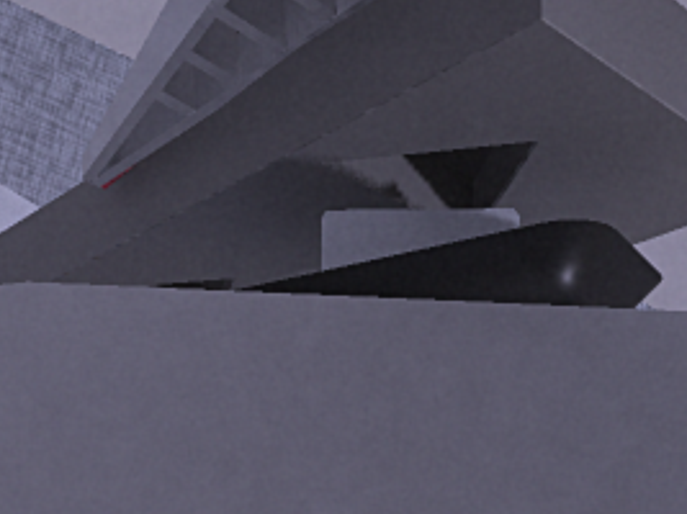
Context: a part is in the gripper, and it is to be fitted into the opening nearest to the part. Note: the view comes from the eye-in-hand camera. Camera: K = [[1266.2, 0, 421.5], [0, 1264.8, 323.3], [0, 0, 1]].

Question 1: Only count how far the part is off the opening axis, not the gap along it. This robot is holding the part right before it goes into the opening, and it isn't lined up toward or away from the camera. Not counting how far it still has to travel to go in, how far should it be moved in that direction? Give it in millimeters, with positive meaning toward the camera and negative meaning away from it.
+3.1 mm
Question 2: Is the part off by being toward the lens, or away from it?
Away from the lens, 3.1 mm.
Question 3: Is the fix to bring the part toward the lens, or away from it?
Toward the lens, 3.1 mm.
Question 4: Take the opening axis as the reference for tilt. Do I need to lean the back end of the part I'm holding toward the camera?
Yes.
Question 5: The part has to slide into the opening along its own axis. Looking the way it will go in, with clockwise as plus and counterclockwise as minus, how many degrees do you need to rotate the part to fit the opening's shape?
-18°
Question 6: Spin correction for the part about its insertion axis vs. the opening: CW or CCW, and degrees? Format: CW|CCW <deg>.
CCW 18
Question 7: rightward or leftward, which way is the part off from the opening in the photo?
leftward
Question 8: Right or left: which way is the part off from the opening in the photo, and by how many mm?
Left, 3.1 mm
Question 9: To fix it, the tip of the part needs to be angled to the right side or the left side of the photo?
It needs to be angled to the right side.
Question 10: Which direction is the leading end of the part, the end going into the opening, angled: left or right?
left
